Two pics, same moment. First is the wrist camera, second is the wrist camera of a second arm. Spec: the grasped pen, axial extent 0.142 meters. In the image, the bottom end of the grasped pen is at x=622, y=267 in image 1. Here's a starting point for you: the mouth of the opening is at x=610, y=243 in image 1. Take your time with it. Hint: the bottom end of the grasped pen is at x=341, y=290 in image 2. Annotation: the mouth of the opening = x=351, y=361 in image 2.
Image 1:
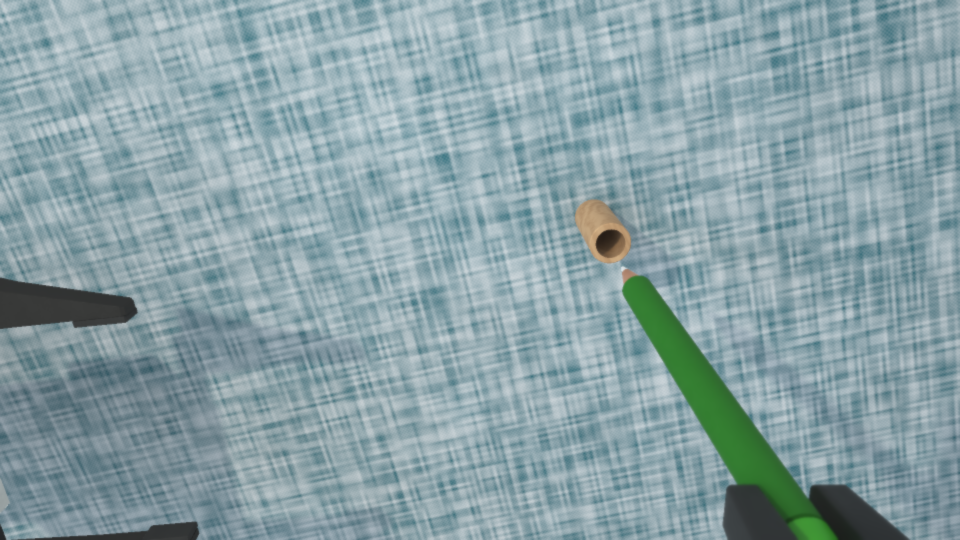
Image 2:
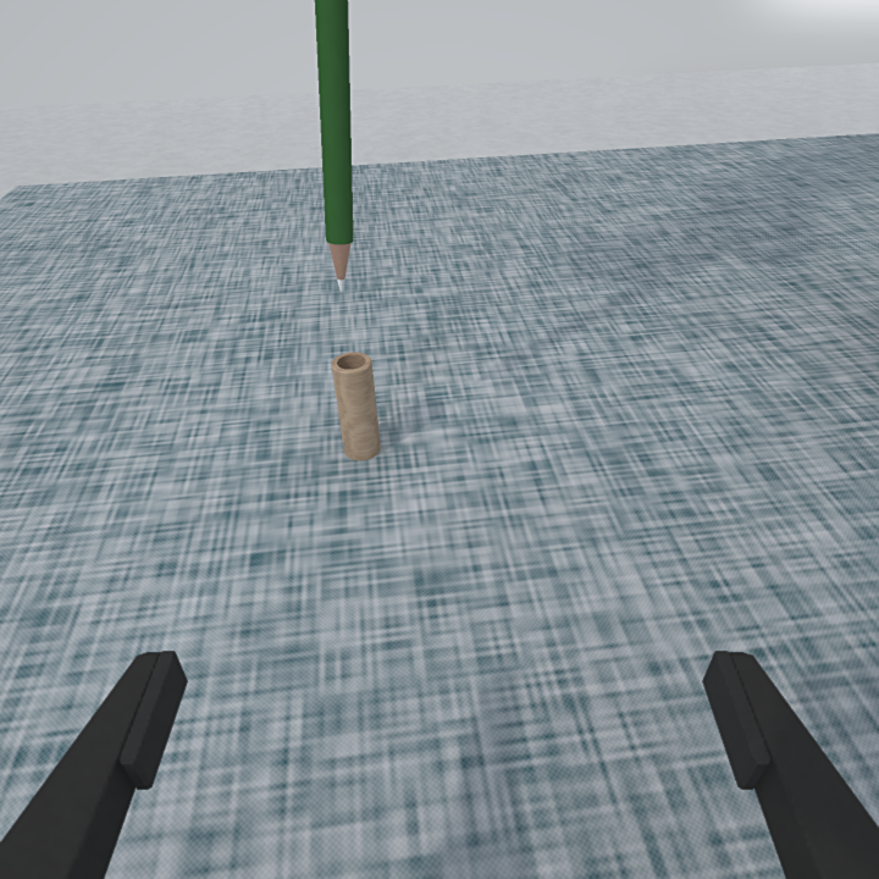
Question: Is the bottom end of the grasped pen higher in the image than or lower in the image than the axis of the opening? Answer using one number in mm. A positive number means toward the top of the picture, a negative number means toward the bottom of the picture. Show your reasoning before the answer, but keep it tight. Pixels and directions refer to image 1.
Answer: Leading end at x=622, y=267, opening at x=610, y=243
Gap along the axis ≈ 31.1 mm
Pushed straight in, it lands at x=607, y=243
Its miss has a component of 0.0 px toward the top of the picture
Scale that way ≈ 2.51 px/mm
Offset = 0.0 / 2.51 = 0.0 mm
=> 0.0
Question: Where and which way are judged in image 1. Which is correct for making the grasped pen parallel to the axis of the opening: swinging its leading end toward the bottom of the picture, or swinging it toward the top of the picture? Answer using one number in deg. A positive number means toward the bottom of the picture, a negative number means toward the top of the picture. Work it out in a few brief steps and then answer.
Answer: Leading end at x=622, y=267
50 mm back along its center line: x=666, y=333
If it were straight, that would be at x=657, y=321
The difference has a component of 12.5 px toward the bottom of the picture
At about 3.37 px/mm, that's 12.5 / 3.37 = 3.7 mm
Its tail end leans asin(3.7 / 50) = 4° that way, so its leading end points toward the top of the picture
=> 4
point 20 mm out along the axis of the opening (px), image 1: x=620, y=258
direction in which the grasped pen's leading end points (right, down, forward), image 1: [-0.06, -0.37, 0.93]
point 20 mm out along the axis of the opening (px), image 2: x=345, y=316
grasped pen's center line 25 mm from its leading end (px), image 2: x=339, y=222
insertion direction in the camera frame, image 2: [0.02, 0.79, 0.62]
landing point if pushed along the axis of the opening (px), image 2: x=350, y=363
